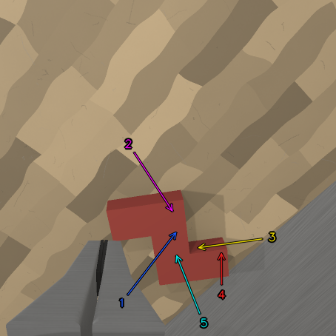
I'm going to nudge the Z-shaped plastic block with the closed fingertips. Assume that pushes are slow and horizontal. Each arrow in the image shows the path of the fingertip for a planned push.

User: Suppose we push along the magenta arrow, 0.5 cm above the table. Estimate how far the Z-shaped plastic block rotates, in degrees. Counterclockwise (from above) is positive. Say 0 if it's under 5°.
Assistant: -12

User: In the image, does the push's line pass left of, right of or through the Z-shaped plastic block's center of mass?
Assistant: Right of it

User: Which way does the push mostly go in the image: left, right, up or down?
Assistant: down

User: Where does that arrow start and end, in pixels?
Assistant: From (134, 152) to (172, 210)
